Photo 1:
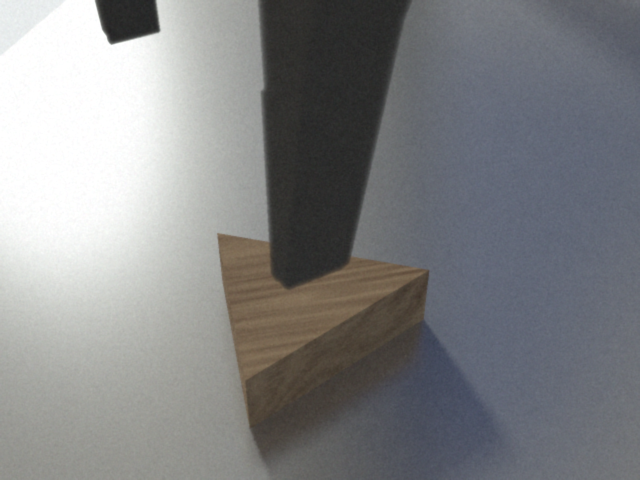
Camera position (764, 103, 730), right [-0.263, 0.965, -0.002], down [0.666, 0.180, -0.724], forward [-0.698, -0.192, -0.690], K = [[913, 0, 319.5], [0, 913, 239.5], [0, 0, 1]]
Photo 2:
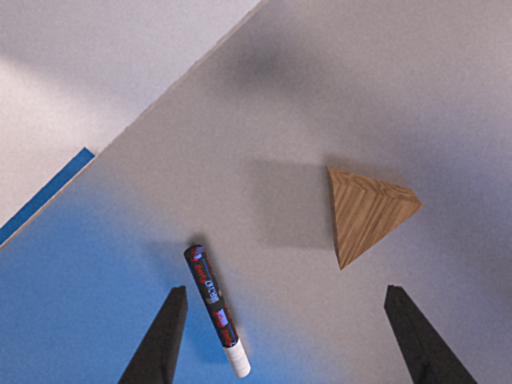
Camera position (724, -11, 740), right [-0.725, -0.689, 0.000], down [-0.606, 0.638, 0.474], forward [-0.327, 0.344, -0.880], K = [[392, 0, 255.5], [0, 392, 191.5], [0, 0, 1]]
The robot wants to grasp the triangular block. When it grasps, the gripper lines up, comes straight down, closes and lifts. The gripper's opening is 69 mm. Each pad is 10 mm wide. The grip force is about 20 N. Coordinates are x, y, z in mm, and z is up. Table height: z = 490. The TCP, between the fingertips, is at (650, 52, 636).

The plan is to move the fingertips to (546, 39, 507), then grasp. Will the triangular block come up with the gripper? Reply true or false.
false

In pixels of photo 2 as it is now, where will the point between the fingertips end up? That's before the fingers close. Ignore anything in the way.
(388, 234)
